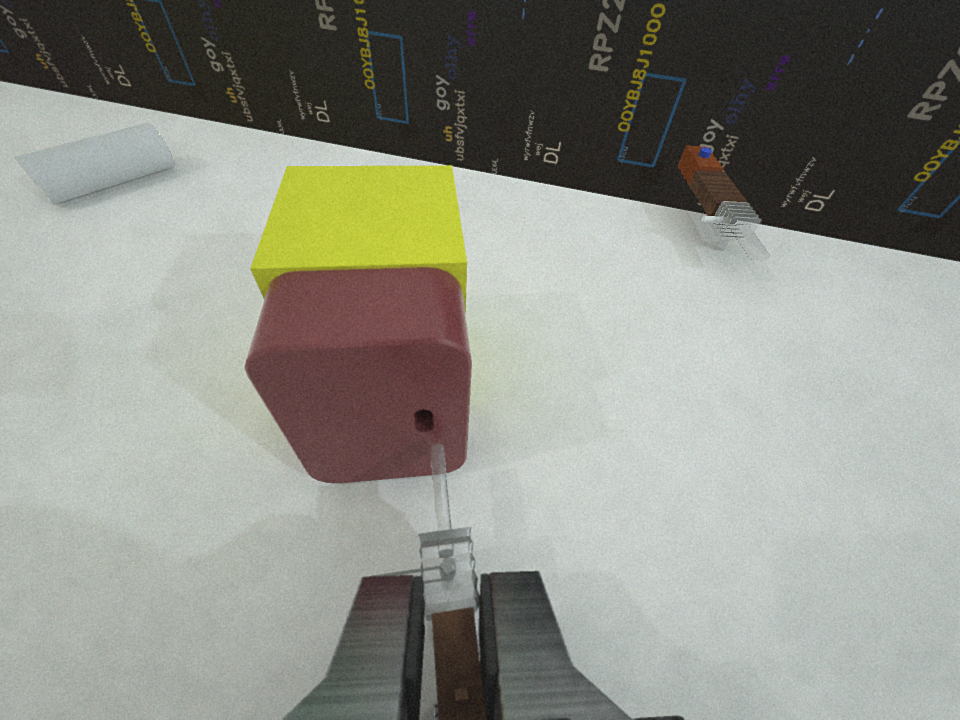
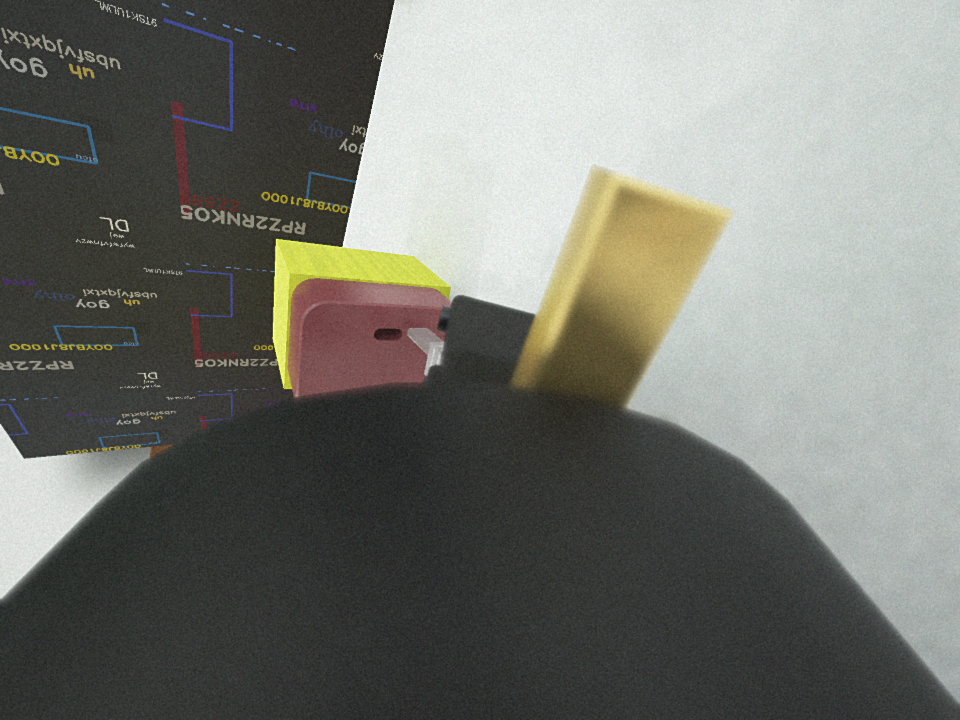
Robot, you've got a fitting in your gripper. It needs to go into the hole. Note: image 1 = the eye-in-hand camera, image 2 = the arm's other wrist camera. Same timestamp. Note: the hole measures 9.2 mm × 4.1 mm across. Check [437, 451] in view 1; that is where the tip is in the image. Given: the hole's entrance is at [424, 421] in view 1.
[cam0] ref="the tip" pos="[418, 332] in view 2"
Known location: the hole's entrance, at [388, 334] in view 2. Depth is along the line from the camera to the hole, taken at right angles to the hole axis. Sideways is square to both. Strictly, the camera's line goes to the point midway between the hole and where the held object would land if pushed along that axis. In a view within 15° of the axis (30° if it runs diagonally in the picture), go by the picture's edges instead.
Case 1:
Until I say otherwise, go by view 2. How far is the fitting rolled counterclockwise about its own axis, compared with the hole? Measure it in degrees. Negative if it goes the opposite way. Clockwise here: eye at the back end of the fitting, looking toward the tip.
-1

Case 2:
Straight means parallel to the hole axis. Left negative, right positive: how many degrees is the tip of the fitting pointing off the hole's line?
-4°

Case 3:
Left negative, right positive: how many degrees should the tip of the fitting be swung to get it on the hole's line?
4°
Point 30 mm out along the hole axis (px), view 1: [429, 570]
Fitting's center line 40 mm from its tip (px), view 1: [456, 663]
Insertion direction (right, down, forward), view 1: [-0.12, -0.77, 0.63]
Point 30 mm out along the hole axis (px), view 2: [423, 383]
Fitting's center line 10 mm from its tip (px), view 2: [432, 345]
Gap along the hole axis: 3.0 mm
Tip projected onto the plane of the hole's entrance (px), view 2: [415, 328]
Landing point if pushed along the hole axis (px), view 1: [436, 439]
